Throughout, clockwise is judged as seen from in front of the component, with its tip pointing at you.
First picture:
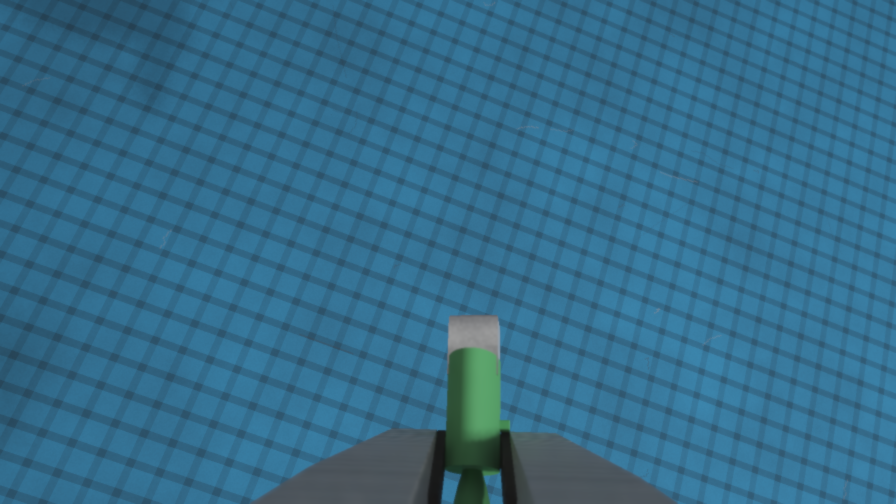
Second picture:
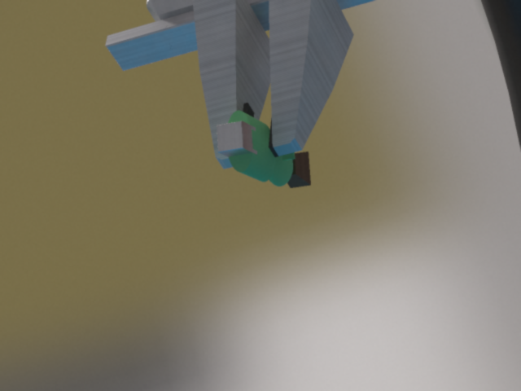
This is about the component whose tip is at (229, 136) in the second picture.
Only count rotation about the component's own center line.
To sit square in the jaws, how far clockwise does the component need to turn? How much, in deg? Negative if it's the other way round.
-4

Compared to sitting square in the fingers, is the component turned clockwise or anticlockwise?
Clockwise
